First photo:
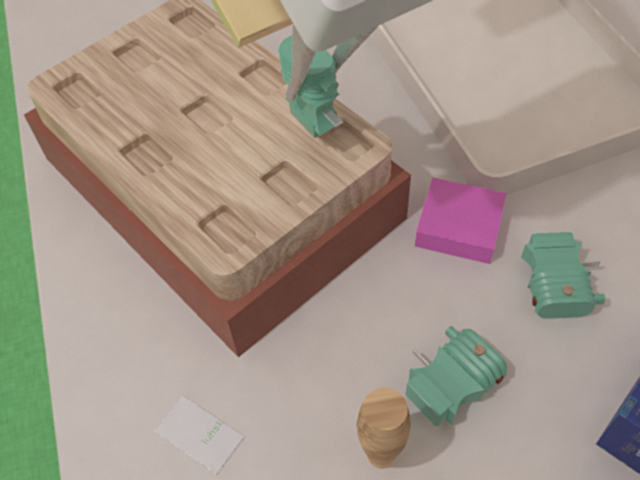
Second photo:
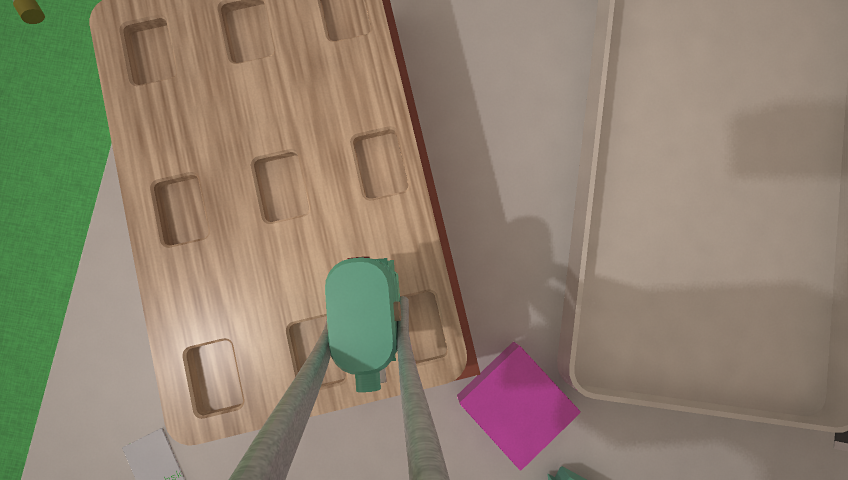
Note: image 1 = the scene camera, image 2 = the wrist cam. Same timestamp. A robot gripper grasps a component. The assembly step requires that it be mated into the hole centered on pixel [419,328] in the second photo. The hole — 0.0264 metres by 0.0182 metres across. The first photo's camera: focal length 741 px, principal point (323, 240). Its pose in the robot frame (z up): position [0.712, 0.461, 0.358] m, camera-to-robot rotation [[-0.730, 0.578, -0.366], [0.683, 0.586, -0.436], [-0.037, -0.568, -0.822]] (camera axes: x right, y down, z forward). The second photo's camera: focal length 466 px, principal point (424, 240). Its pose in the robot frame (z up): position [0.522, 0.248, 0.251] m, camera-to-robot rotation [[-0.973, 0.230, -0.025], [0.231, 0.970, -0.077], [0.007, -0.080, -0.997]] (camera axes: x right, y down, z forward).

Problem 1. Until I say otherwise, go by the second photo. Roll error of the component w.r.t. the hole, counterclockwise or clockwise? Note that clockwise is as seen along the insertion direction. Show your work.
Across its tip, its midline runs from (378, 275) to (383, 335)
Matched to the hole, that would run from (373, 276) to (387, 334)
So it's rolled about 8° clockwise
Final answer: Clockwise
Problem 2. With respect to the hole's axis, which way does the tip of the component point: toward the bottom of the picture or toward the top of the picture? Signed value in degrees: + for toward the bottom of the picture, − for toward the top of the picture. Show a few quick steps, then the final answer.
Tip at (380, 305)
30 mm back along its center line: (367, 311)
If it were straight, that would be at (372, 311)
The difference has a component of 0.8 px toward the bottom of the picture
At about 3.33 px/mm, that's 0.8 / 3.33 = 0.2 mm
Its back end leans asin(0.2 / 30) = 0° that way
Final answer: 0
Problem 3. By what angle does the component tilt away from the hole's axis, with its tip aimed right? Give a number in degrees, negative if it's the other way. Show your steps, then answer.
Tip at (380, 305)
30 mm back along its center line: (367, 311)
If it were straight, that would be at (372, 311)
The difference has a component of 4.2 px left
At about 3.3 px/mm, that's 4.2 / 3.3 = 1.3 mm
Its back end leans asin(1.3 / 30) = 2° that way, so its tip points right
Final answer: 2
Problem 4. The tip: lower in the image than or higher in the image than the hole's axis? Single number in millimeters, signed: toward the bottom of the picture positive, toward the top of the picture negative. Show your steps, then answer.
Tip at (380, 305), hole at (419, 328)
Gap along the axis ≈ 13.5 mm
Pushed straight in, it lands at (383, 303)
Its miss has a component of 25.5 px toward the top of the picture
Scale that way ≈ 2.55 px/mm
Offset = 25.5 / 2.55 = 10.0 mm
Final answer: -10.0
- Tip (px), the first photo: (313, 119)
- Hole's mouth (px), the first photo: (347, 138)
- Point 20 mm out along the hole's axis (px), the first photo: (347, 111)
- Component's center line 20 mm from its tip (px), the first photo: (310, 91)
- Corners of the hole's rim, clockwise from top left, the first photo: (317, 134), (342, 117), (377, 142), (352, 161)
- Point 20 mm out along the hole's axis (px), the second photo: (418, 334)
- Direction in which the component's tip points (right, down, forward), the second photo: [0.04, 0.07, 1.00]
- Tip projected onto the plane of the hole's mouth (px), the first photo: (315, 137)
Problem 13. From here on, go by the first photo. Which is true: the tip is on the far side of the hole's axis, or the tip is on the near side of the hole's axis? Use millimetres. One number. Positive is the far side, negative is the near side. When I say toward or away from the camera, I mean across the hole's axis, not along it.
2.1
